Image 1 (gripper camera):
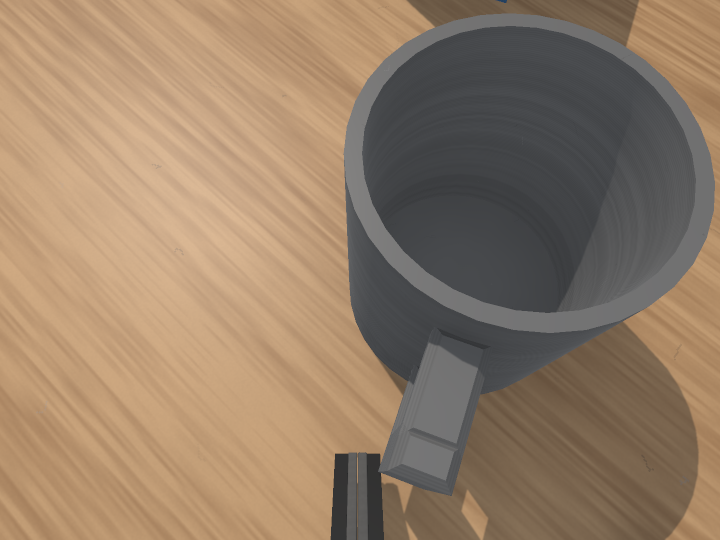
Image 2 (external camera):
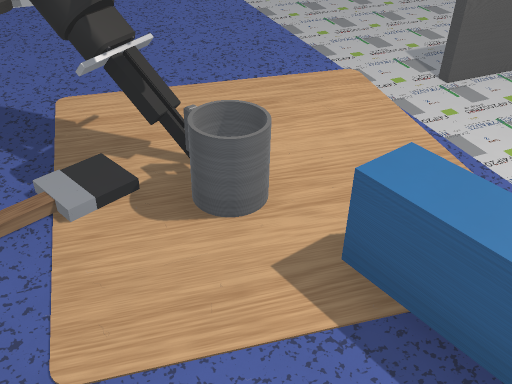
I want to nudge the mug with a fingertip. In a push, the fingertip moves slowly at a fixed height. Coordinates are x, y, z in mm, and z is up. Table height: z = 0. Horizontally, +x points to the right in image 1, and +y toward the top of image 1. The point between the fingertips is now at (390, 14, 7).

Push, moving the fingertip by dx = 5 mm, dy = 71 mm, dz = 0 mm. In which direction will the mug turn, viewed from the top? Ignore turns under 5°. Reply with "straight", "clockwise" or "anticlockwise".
clockwise
